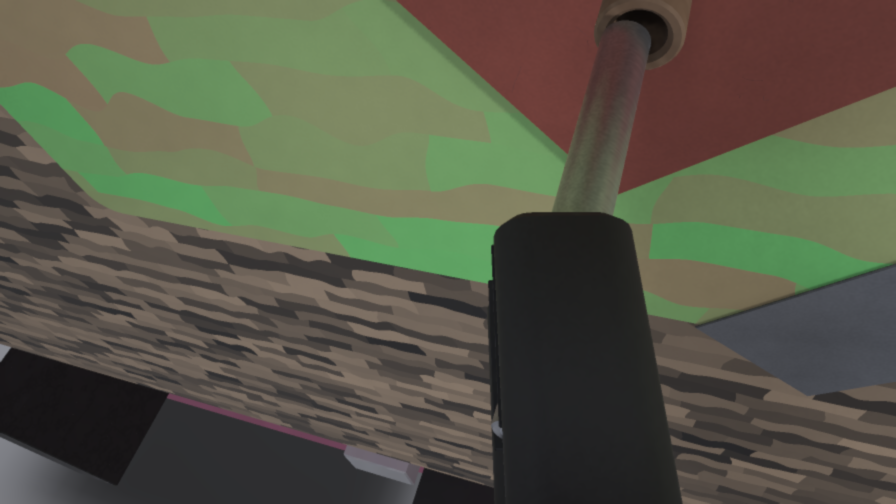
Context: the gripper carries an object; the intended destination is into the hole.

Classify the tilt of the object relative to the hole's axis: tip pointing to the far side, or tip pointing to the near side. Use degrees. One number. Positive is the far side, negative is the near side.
0
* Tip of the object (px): [625, 41]
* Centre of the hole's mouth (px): [638, 37]
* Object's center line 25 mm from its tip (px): [589, 183]
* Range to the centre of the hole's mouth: 9.4 cm
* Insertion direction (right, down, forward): [0.30, -0.81, 0.50]
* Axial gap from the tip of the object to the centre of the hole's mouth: 0.9 mm
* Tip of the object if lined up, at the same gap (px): [637, 41]
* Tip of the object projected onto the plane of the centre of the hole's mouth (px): [626, 37]
